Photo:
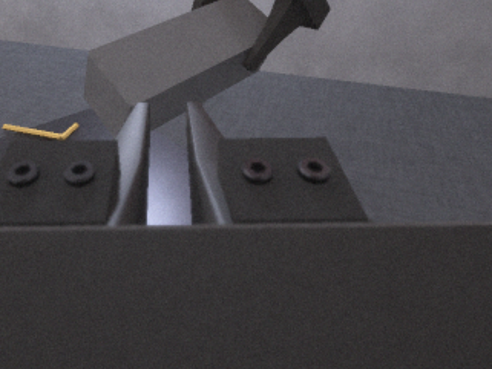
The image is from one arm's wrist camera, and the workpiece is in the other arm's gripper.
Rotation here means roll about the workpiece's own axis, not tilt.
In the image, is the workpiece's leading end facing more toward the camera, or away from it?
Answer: toward
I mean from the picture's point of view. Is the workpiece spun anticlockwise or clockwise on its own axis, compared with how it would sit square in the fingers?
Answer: clockwise
